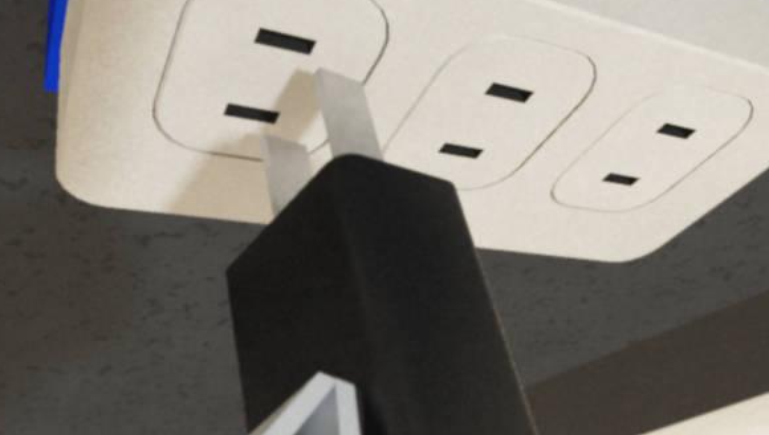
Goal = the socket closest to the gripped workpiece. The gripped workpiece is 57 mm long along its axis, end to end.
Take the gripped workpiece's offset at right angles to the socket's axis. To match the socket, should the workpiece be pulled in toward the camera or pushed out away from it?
Pulled in

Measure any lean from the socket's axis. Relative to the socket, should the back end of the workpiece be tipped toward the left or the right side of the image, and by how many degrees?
Toward the left side, 1.8 degrees

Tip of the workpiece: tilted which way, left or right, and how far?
1.8° to the left

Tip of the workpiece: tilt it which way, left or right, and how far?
1.8° to the right

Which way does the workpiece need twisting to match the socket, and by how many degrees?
Counterclockwise, 10.7°

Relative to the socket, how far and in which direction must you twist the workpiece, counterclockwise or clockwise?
Twist it 10.7° counterclockwise.

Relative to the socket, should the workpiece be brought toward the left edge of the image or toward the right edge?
It should be brought toward the left edge.

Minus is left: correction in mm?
-4.4 mm

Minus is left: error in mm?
4.4 mm
